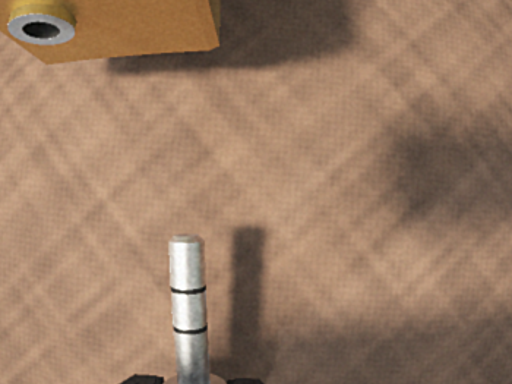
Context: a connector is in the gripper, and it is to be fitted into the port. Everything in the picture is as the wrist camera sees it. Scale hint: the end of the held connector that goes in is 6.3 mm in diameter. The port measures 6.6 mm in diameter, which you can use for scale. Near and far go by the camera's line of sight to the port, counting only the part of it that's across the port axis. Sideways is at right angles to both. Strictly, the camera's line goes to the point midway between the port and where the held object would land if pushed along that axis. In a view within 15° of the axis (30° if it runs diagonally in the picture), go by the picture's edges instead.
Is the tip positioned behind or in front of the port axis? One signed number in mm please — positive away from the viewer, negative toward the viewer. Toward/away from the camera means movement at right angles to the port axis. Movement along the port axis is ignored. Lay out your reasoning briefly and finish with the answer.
Tip at [186, 235], port at [41, 30]
Gap along the axis ≈ 32.6 mm
Pushed straight in, it lands at [188, 58]
Its miss has a component of 20.0 px away from the viewer
Scale that way ≈ 2.35 px/mm
Offset = 20.0 / 2.35 = 8.5 mm
Final answer: +8.5
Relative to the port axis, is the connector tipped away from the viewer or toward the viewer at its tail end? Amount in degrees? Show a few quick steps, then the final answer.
Tip at [186, 235]
20 mm back along its center line: [191, 340]
If it were straight, that would be at [189, 344]
The difference has a component of 3.3 px away from the viewer
At about 1.94 px/mm, that's 3.3 / 1.94 = 1.7 mm
Its tail end leans asin(1.7 / 20) = 5° that way, so its tip points toward the viewer
Final answer: Away, 5 degrees
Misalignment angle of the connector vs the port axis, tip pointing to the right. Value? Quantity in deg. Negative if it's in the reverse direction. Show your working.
Tip at [186, 235]
20 mm back along its center line: [191, 340]
If it were straight, that would be at [189, 344]
The difference has a component of 3.2 px to the right
At about 5.33 px/mm, that's 3.2 / 5.33 = 0.6 mm
Its tail end leans asin(0.6 / 20) = 2° that way, so its tip points to the left
Final answer: -2
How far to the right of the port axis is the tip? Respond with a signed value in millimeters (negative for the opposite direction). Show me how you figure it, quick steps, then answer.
Tip at [186, 235], port at [41, 30]
Gap along the axis ≈ 32.6 mm
Pushed straight in, it lands at [188, 58]
Its miss has a component of 151.1 px to the right
Scale that way ≈ 5.68 px/mm
Offset = 151.1 / 5.68 = 26.6 mm
Final answer: +26.6
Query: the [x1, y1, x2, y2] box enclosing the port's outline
[22, 21, 60, 38]
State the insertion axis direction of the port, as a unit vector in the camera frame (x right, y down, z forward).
[-0.01, -1.00, 0.07]
